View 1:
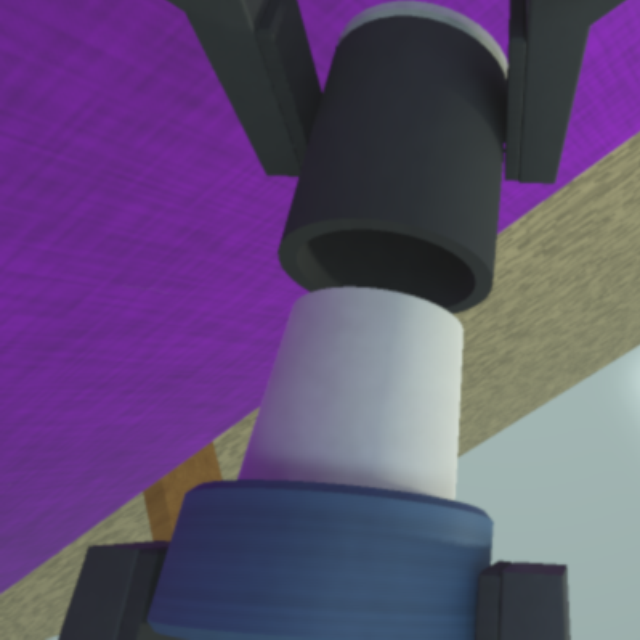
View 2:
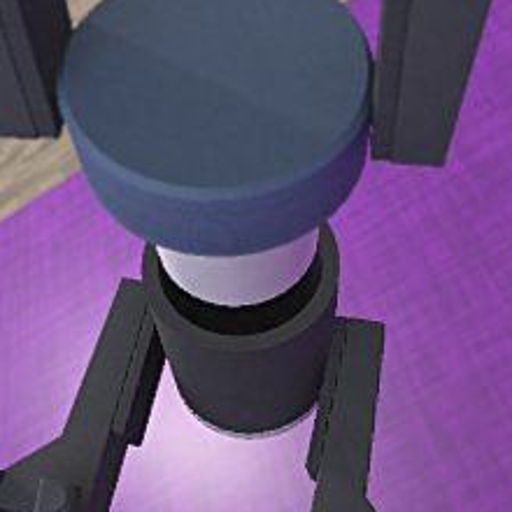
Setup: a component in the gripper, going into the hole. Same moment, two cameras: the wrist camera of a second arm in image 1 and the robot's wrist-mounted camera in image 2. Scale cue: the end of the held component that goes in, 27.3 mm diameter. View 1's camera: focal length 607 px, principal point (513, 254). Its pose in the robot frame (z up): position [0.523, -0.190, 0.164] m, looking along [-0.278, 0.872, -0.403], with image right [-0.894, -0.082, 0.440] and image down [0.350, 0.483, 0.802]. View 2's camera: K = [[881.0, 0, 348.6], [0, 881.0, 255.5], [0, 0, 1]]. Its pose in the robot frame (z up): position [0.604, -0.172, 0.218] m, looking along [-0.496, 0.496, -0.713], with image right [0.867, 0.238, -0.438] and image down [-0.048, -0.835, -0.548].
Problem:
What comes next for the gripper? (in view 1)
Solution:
It's lined up and straight, so slide it straight in.
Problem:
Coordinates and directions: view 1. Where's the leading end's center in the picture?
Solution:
(379, 324)
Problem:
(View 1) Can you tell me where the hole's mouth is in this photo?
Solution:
(387, 275)
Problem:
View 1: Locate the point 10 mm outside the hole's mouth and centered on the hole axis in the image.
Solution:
(377, 335)
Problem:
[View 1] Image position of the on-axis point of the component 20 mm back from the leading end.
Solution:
(354, 463)
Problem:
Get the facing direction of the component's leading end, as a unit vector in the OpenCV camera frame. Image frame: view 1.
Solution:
[0.06, -0.87, 0.49]
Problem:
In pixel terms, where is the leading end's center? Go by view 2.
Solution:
(238, 234)
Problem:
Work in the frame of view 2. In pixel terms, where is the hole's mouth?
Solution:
(241, 261)
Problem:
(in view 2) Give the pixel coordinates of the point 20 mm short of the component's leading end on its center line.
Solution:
(229, 160)
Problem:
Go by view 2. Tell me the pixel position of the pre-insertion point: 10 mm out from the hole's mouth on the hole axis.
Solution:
(237, 229)
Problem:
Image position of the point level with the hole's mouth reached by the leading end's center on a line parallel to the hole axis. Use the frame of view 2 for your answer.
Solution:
(241, 260)
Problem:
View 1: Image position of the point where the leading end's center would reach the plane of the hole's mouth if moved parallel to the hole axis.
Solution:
(387, 276)
